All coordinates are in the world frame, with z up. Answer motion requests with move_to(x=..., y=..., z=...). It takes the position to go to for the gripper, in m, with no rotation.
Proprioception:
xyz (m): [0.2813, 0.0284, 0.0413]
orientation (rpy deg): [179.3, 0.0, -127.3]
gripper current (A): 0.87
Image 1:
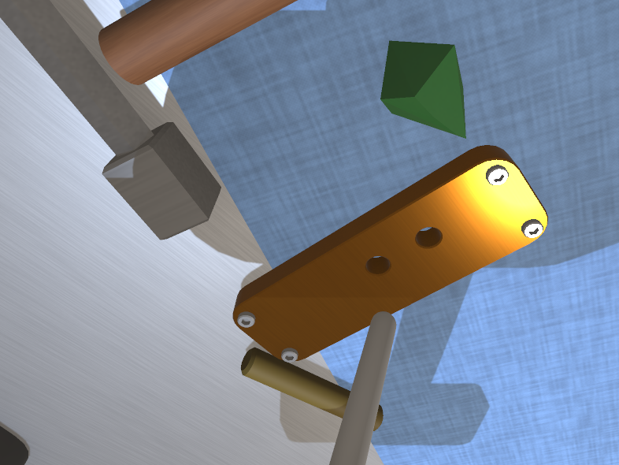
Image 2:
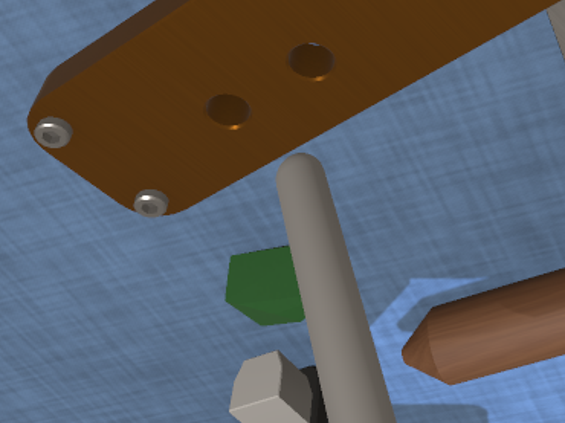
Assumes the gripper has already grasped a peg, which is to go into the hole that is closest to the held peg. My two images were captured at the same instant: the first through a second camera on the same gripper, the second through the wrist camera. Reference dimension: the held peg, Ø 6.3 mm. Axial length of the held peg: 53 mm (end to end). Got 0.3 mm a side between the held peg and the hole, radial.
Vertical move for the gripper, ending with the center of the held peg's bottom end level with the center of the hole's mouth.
move_to(x=0.2813, y=0.0284, z=0.0234)

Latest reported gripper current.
0.87 A

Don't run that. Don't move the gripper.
move_to(x=0.2813, y=0.0284, z=0.0413)
